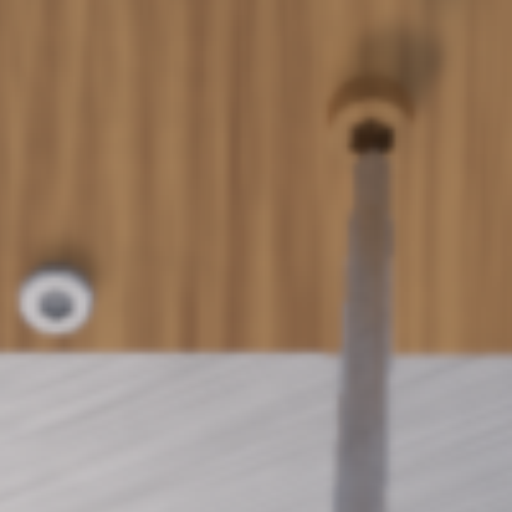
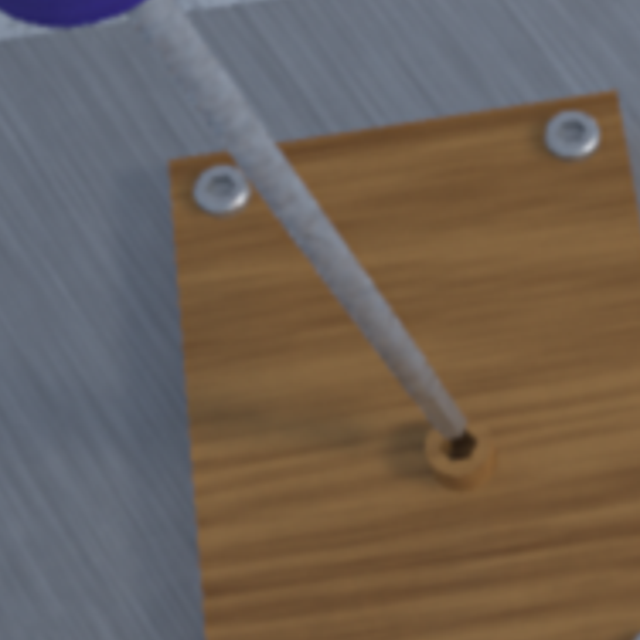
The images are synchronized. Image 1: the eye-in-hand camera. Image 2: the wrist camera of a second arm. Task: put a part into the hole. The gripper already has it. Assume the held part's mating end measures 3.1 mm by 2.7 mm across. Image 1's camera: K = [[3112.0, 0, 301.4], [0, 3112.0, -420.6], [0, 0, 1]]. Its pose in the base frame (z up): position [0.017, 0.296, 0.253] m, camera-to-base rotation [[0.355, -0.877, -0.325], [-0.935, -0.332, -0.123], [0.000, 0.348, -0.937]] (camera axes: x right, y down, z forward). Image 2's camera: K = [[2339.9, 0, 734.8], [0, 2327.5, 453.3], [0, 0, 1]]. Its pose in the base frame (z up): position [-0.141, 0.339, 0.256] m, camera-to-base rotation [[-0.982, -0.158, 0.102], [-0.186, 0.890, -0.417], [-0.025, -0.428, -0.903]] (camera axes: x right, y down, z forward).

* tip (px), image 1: (373, 168)
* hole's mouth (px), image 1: (371, 139)
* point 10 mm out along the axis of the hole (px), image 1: (374, 212)
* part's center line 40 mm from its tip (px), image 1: (362, 433)
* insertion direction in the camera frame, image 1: [0.00, -0.35, 0.94]
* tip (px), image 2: (452, 425)
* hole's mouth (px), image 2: (458, 445)
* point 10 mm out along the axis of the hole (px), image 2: (444, 398)
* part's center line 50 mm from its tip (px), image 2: (272, 176)
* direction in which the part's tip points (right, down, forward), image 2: [0.16, 0.37, 0.92]
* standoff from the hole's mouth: 4 mm
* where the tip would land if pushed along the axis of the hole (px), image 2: (457, 445)
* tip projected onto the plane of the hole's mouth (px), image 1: (372, 138)
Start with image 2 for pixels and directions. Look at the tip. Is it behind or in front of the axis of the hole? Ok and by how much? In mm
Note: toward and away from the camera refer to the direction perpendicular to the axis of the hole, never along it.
0 mm
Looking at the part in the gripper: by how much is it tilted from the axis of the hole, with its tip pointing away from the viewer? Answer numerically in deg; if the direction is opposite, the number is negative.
1
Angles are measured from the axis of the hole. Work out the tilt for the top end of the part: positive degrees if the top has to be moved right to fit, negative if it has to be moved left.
+8°
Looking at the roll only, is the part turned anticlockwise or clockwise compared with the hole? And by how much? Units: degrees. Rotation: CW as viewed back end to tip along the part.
Can't tell exactly from this view: probably between 24° clockwise and 4° anticlockwise. A closer look or another angle would help.
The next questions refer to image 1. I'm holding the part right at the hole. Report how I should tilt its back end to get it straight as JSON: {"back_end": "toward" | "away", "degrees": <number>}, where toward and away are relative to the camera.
{"back_end": "away", "degrees": 8}
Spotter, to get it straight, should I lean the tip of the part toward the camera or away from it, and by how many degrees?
Toward the camera, 8°
